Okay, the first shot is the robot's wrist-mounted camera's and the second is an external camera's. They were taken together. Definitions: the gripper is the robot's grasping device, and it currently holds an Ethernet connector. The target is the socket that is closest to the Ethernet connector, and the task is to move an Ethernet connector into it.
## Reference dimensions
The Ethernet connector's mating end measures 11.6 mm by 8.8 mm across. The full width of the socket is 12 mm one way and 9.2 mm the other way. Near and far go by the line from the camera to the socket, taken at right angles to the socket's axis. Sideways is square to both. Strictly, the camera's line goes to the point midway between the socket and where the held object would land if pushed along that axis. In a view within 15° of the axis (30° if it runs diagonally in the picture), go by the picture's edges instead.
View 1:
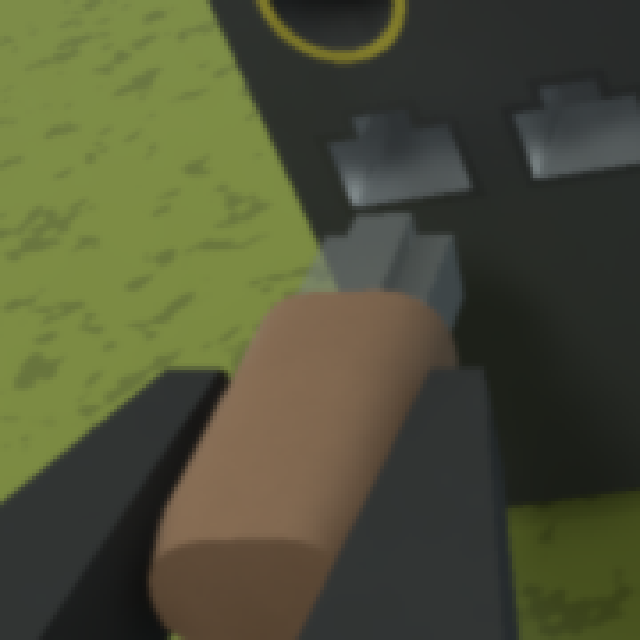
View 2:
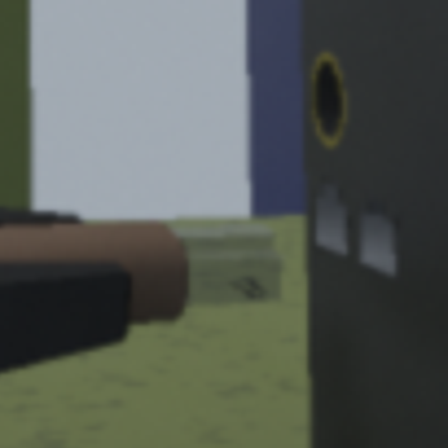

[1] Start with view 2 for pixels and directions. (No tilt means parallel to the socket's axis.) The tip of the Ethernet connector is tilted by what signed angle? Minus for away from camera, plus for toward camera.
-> -3.4°
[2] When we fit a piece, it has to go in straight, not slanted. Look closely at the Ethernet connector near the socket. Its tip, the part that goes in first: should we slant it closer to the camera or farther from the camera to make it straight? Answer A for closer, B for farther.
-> A
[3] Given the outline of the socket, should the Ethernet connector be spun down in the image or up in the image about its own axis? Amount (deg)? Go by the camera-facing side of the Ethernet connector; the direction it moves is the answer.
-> up, 9.8 deg
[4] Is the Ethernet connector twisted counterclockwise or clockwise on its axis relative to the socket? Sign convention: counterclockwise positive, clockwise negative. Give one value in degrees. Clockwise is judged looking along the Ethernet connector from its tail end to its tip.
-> -9.8
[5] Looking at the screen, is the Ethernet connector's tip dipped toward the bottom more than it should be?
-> Yes
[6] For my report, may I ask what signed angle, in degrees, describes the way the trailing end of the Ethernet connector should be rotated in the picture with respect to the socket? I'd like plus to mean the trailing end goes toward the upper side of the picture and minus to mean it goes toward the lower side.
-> -1.6°
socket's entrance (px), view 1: (400, 166)
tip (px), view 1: (396, 265)
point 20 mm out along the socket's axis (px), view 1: (345, 277)
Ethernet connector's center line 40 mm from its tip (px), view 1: (289, 519)
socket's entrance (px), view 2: (331, 225)
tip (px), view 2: (267, 265)
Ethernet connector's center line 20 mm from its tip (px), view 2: (136, 272)
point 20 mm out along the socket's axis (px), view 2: (200, 235)
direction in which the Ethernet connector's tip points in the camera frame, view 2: [0.92, 0.04, 0.39]
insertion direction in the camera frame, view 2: [0.94, 0.00, 0.34]
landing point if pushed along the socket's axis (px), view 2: (332, 260)
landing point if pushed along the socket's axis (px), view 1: (421, 210)
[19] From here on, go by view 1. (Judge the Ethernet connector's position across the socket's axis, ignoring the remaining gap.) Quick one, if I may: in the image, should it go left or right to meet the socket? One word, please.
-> left
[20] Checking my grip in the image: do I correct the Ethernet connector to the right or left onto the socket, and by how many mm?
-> Left, 3.5 mm
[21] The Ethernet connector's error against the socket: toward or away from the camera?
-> Away
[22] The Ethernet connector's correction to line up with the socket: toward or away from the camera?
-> Toward
